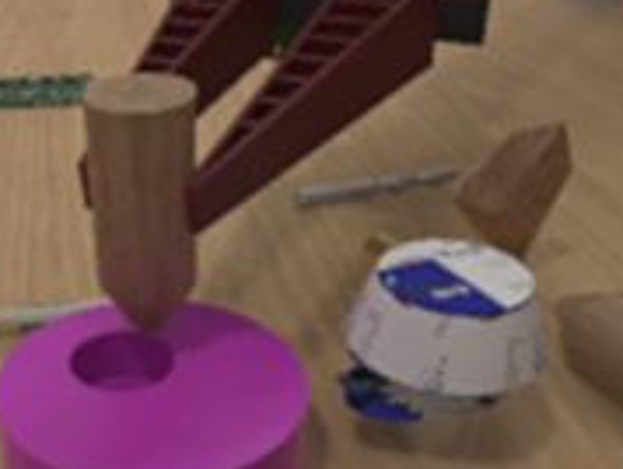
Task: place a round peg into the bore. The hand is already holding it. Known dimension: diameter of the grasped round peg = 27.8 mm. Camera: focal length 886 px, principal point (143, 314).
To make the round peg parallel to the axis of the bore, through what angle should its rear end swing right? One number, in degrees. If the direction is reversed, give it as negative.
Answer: 1
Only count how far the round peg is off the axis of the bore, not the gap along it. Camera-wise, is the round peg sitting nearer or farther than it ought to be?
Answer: farther
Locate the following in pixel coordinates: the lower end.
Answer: (150, 327)
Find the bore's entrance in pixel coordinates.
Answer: (122, 359)
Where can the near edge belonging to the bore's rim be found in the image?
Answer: (122, 392)
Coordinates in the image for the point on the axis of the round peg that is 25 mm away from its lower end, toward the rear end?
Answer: (146, 251)
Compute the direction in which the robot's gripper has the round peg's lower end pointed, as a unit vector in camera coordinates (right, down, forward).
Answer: [0.04, 0.83, 0.55]
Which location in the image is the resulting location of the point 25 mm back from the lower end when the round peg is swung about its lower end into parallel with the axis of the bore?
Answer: (148, 249)
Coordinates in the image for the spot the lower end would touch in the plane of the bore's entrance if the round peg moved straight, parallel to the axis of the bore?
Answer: (150, 338)
